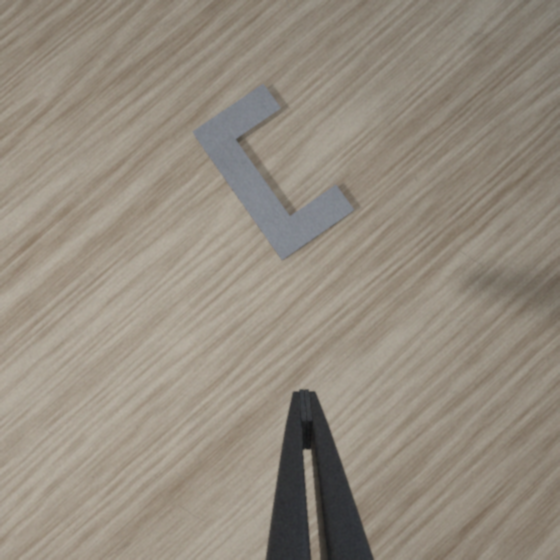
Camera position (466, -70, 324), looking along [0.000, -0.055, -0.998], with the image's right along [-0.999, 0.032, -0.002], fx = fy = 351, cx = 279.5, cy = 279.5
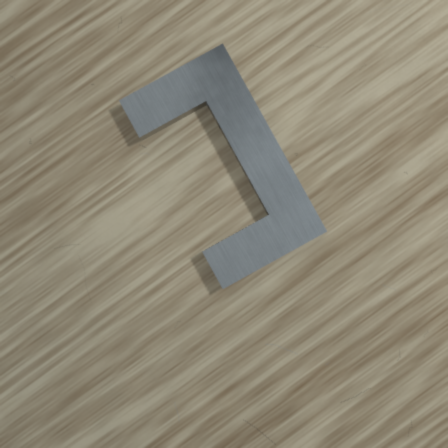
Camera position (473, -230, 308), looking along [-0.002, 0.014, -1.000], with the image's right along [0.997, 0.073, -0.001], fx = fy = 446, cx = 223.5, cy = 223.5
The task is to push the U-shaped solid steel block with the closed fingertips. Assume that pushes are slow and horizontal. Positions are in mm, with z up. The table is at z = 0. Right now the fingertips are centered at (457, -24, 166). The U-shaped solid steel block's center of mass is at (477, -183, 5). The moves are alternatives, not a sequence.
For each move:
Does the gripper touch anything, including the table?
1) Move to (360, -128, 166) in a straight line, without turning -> No
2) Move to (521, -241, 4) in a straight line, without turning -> Yes
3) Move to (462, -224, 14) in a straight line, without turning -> No
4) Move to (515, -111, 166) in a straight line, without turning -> No
